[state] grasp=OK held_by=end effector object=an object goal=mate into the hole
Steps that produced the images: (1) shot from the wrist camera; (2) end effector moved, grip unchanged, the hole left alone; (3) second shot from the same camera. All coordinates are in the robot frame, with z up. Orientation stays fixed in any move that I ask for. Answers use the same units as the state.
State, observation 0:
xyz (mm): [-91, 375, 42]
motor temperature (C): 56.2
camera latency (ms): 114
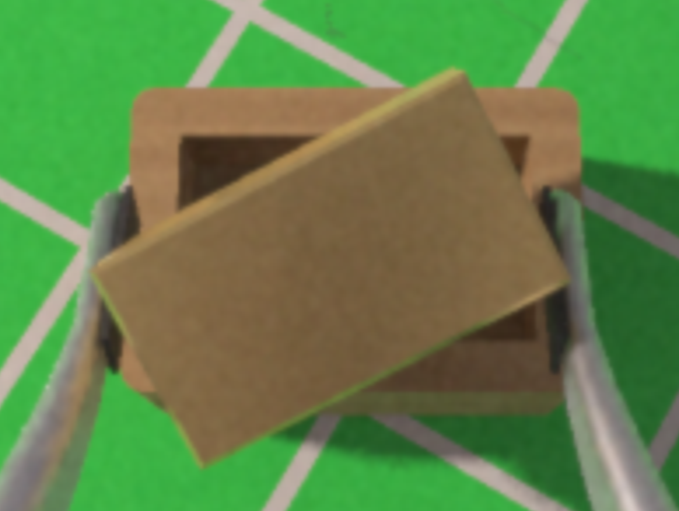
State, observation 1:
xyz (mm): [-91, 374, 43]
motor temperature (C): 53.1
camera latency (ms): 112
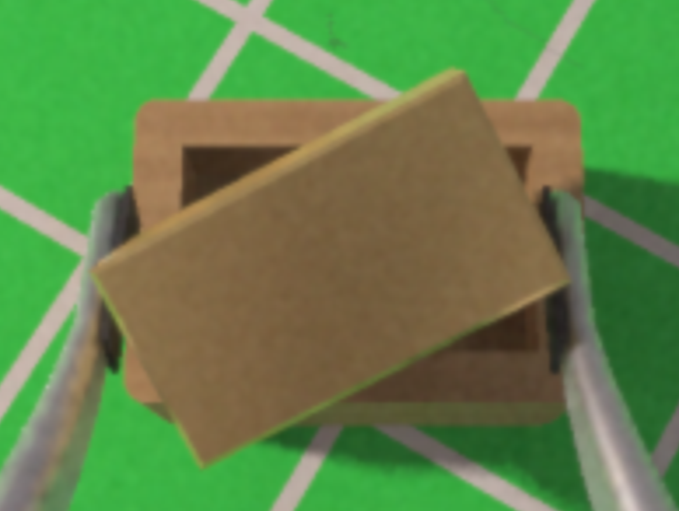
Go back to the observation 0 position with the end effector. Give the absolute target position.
[-91, 375, 42]
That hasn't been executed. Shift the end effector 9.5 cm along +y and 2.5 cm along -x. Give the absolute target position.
[-116, 469, 43]
